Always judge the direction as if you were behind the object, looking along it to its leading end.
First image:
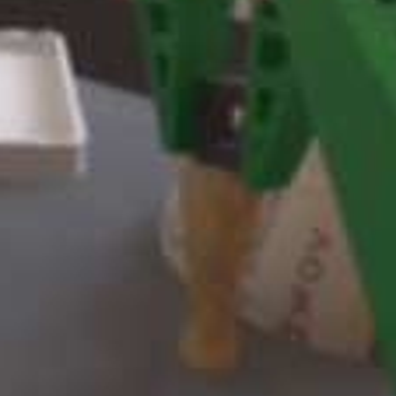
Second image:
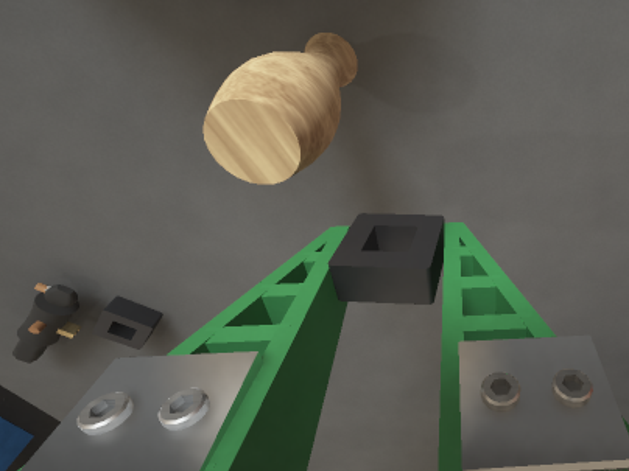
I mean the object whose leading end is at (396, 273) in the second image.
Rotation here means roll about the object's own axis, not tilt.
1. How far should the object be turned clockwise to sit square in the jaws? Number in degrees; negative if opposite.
-7.5
